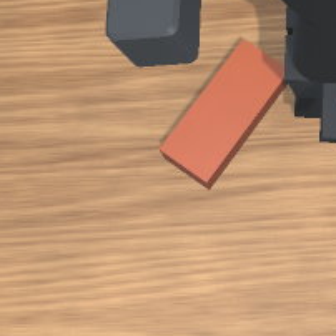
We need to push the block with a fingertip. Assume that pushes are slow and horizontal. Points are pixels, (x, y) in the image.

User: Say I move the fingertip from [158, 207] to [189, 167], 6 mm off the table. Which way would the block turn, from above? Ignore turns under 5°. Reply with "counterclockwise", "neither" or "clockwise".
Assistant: neither
